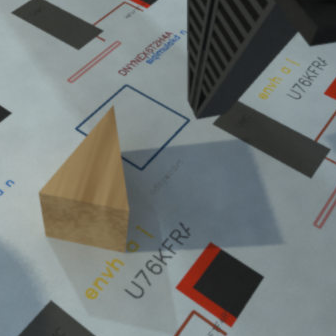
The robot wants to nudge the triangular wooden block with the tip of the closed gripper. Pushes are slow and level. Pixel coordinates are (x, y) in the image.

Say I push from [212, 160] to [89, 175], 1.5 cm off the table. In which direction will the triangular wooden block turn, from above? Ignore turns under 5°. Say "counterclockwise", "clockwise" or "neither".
counterclockwise
